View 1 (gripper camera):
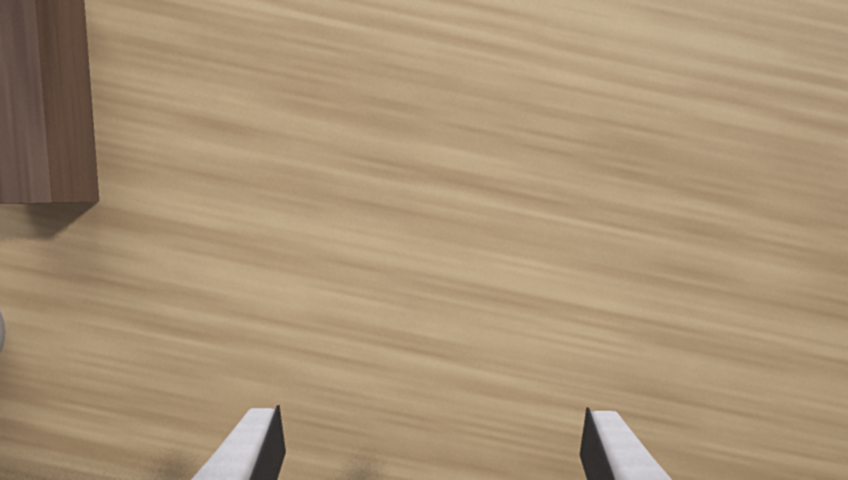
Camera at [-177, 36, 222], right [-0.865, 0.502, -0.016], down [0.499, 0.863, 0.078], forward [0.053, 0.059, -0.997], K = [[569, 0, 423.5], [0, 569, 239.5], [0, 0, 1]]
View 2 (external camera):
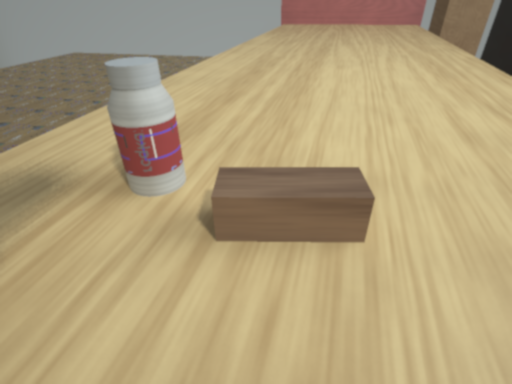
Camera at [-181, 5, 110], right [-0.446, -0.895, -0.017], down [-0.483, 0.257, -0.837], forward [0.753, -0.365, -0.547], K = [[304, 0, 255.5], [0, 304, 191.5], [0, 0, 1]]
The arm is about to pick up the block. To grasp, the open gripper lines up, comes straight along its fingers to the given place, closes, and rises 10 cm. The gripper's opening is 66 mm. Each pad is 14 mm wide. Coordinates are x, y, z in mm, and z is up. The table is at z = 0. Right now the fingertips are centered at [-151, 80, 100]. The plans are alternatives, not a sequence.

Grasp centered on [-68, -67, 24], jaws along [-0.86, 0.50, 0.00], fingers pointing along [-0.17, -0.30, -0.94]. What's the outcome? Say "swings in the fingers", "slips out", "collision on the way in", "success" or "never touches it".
success

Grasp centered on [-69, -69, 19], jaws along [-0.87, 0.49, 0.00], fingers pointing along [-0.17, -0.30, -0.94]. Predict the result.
It's held firmly, and lifts cleanly.

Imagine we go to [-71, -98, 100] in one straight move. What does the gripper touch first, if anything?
Nothing

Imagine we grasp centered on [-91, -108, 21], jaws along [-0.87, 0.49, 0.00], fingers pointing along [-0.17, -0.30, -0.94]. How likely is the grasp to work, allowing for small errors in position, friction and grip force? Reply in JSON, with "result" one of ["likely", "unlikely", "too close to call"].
{"result": "likely"}

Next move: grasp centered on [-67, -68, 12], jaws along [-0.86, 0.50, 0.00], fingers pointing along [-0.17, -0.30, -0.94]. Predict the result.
It's held firmly, and lifts cleanly.

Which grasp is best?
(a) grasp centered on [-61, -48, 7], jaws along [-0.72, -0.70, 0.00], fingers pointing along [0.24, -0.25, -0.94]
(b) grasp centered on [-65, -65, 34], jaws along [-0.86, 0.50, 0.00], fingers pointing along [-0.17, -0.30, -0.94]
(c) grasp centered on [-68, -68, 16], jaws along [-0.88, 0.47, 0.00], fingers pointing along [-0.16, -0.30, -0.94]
(c)

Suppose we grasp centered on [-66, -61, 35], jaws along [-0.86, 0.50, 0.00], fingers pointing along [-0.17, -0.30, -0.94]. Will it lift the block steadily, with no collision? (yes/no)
no

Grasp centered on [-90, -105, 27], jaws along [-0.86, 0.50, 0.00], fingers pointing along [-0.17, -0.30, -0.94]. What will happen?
It's held firmly, and lifts cleanly.

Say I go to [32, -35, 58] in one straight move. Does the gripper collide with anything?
Yes.
